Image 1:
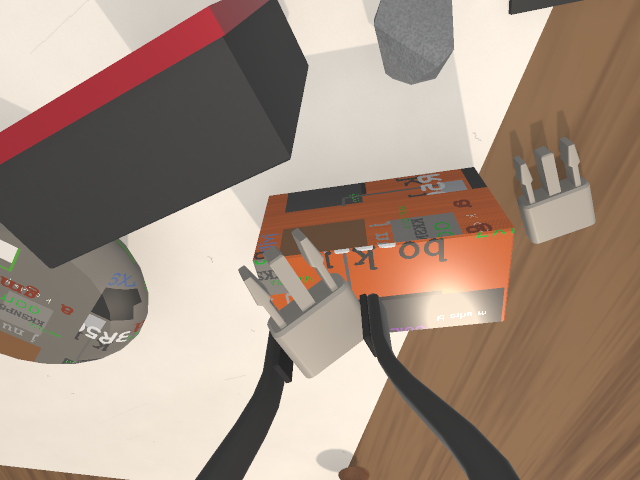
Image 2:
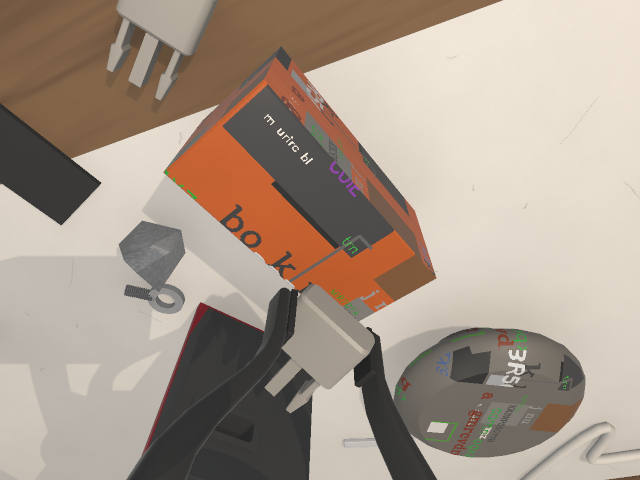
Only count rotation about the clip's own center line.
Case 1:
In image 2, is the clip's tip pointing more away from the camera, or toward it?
away
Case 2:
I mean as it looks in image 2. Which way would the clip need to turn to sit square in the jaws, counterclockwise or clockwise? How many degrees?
counterclockwise, 26.1°
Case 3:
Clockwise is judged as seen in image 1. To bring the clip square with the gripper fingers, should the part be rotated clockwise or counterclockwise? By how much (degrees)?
clockwise, 26.1°
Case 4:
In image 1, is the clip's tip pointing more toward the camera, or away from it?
toward
